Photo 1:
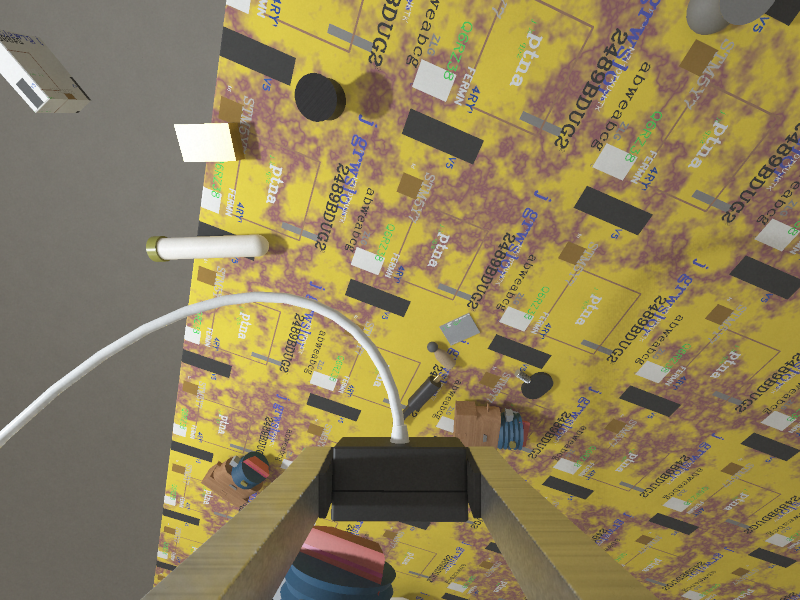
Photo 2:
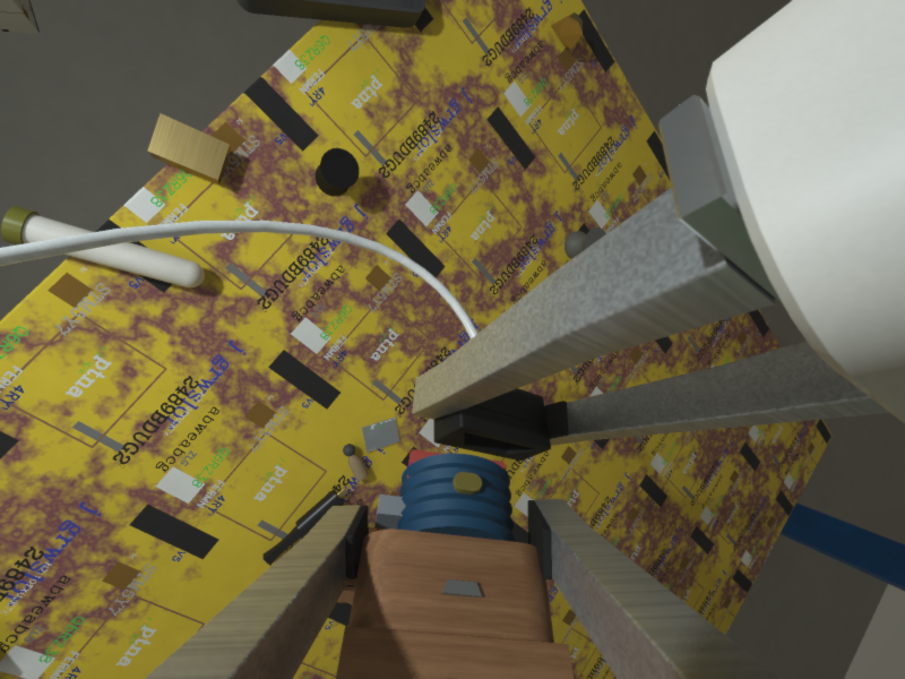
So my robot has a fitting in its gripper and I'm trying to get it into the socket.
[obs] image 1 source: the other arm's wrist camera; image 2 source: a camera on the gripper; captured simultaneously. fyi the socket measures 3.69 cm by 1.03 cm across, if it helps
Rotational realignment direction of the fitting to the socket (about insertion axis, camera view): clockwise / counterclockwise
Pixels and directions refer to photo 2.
clockwise
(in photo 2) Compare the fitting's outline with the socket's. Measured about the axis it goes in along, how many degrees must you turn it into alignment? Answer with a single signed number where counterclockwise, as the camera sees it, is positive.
-24.0 degrees
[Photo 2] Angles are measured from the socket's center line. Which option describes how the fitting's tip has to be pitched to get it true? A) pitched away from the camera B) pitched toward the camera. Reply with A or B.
B
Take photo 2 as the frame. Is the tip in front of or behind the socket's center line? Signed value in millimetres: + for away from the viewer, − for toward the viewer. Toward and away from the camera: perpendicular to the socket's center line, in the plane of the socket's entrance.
-11
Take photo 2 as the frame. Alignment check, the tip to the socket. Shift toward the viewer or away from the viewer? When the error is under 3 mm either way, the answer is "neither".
Away
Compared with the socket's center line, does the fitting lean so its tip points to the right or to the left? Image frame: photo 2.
Right
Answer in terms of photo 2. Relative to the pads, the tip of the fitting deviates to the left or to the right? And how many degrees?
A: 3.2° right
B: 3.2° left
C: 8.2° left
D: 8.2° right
A
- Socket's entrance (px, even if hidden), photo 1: (399,511)
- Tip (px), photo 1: (348,536)
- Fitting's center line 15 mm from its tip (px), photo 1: (338,585)
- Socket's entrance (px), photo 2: (494,446)
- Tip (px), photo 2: (456,461)
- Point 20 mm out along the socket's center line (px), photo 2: (499,498)
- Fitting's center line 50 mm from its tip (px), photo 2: (452,620)
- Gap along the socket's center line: 9 mm
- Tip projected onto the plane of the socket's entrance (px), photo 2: (455,438)
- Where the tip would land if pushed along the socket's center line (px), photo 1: (349,509)
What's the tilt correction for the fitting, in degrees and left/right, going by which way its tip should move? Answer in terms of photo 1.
11.2° left
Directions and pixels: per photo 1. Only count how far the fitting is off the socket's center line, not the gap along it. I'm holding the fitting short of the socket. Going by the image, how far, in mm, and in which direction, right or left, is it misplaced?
18 mm, left
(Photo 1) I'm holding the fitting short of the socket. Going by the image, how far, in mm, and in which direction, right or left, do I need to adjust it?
18 mm, right
